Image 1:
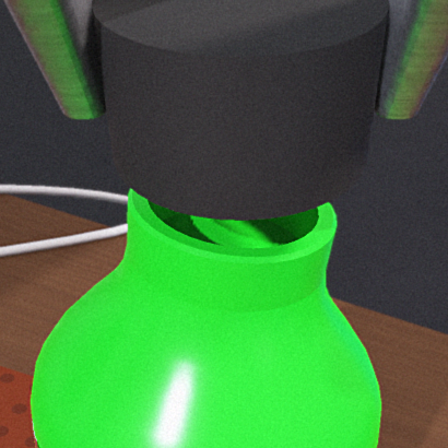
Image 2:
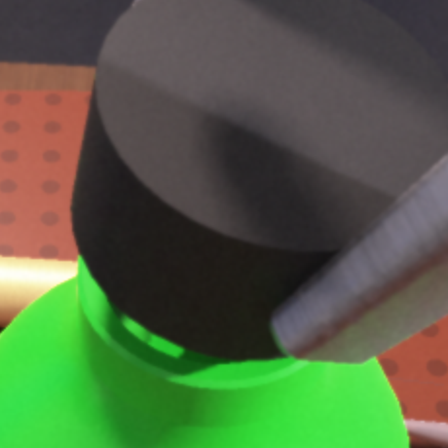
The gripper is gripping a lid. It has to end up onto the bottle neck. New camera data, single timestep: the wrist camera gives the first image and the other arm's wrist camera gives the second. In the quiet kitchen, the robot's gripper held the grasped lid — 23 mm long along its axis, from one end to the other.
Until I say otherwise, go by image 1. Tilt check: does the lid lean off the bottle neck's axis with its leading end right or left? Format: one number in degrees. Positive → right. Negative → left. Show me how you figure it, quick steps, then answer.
Leading end at (240, 150)
20 mm back along its center line: (240, 22)
If it were straight, that would be at (256, 20)
The difference has a component of 16.1 px left
At about 6.82 px/mm, that's 16.1 / 6.82 = 2.4 mm
Its back end leans asin(2.4 / 20) = 7° that way, so its leading end points right
=> 7

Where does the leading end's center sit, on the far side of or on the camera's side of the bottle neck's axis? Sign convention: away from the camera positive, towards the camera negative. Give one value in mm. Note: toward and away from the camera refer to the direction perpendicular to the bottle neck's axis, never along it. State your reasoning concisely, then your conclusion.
Image 1: leading end at (240, 150), bottle neck at (234, 202)
Image 2: leading end at (229, 223), bottle neck at (211, 273)
Let g be the gap along the axis, d the offset away from image 1's camera, and s the offset to the right in image 1
s ≈ 0.0 mm
In image 1 it looks 8.3 mm out along the axis: 0.89 g + 0.46 d = 8.3
In image 2 it looks 1.1 mm across the axis (right is positive): -0.9 d - 0.44 s = 1.1
Solving: g = 10.0 mm, d = -1.2 mm
=> -1.2

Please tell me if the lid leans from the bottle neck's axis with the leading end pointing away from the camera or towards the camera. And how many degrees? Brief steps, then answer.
If it were straight, the lid would be seen about 67° from end-on
It's seen about 62° from end-on
Its back end leans 67 - 62 = 5° towards the camera, so its leading end points away from the camera
=> 5° away
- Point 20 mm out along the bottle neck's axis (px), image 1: (248, 86)
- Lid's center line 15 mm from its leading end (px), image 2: (259, 148)
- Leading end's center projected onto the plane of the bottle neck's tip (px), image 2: (219, 272)
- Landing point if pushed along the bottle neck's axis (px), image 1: (233, 205)
